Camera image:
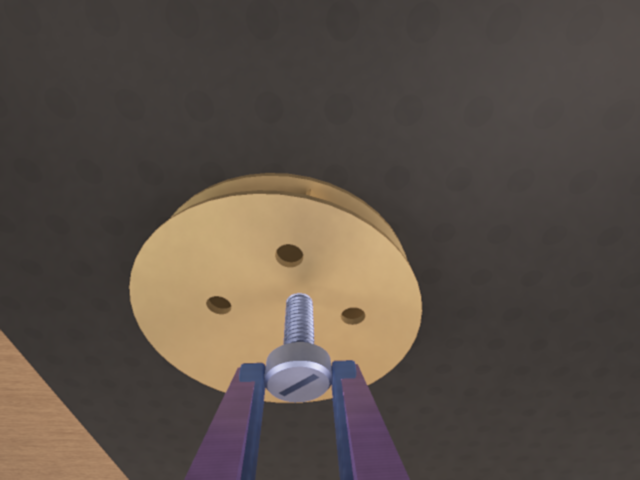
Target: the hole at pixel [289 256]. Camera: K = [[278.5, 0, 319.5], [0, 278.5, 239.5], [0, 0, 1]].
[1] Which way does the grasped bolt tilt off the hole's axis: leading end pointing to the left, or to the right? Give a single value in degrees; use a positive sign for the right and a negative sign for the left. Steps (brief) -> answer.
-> Leading end at (299, 302)
30 mm back along its center line: (298, 362)
If it were straight, that would be at (292, 362)
The difference has a component of 5.9 px to the right
At about 2.82 px/mm, that's 5.9 / 2.82 = 2.1 mm
Its back end leans asin(2.1 / 30) = 4° that way, so its leading end points to the left
=> -4

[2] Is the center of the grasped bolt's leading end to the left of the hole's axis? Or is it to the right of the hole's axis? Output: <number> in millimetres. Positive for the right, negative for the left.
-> 7.2

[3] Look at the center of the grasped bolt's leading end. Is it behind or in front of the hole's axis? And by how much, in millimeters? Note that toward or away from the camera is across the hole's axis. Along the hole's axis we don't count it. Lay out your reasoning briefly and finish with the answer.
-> Leading end at (299, 302), hole at (289, 256)
Gap along the axis ≈ 8.1 mm
Pushed straight in, it lands at (300, 289)
Its miss has a component of 31.9 px away from the viewer
Scale that way ≈ 1.73 px/mm
Offset = 31.9 / 1.73 = 18.4 mm
=> Behind, 18.4 mm
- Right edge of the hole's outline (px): (303, 258)
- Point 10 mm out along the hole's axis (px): (286, 270)
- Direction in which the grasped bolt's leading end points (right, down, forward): [-0.06, -0.53, 0.85]
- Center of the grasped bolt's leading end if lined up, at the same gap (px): (287, 267)
